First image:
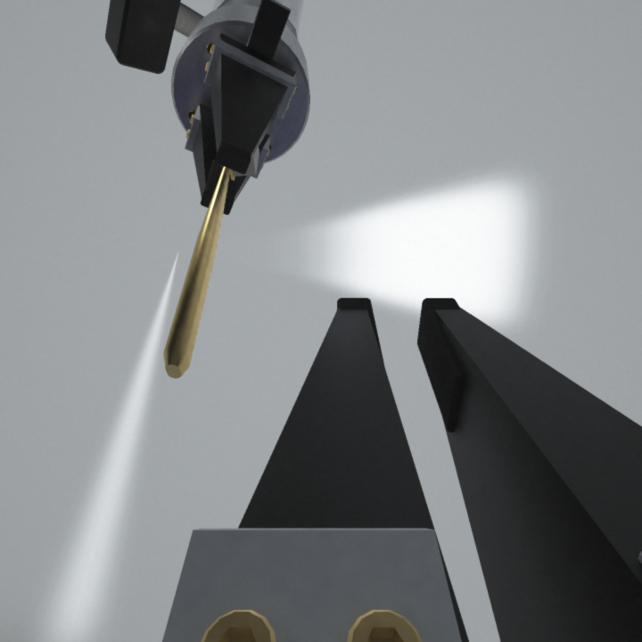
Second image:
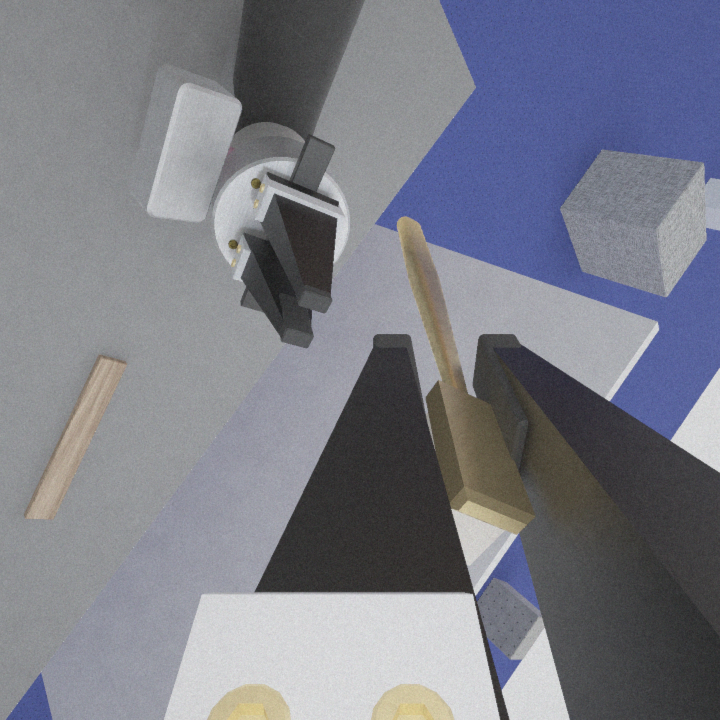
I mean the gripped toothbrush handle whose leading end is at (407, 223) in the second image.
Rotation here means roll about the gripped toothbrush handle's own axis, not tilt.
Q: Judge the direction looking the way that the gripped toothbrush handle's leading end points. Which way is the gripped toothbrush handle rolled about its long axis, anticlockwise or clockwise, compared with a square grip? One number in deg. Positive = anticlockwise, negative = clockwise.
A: -28
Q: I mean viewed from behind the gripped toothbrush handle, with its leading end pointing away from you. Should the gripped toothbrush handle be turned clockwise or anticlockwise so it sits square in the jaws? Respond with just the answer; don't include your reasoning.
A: Anticlockwise
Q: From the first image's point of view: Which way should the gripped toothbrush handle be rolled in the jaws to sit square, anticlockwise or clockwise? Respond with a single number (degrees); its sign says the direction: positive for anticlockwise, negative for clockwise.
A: -28
